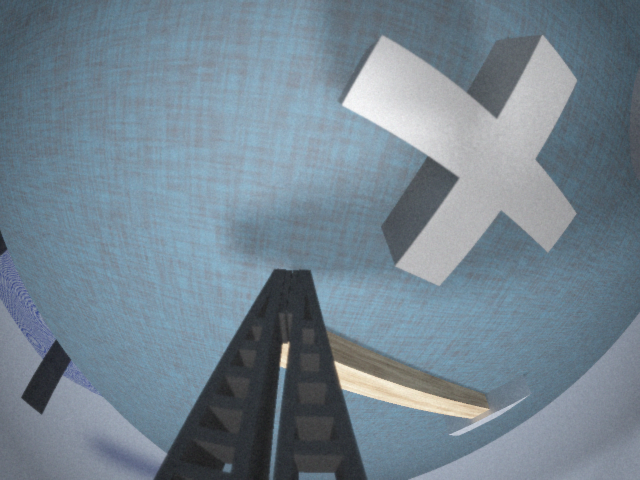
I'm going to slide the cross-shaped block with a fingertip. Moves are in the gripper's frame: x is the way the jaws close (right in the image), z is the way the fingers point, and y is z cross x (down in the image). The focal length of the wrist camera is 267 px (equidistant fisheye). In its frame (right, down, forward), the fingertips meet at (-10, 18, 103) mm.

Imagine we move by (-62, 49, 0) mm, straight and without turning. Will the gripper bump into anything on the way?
No

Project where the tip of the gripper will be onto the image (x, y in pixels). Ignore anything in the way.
(188, 344)

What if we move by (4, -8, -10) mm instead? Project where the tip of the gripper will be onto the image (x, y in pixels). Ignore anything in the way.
(300, 287)

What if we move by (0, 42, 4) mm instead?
(297, 341)

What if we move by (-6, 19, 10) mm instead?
(285, 300)

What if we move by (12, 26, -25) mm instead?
(321, 374)
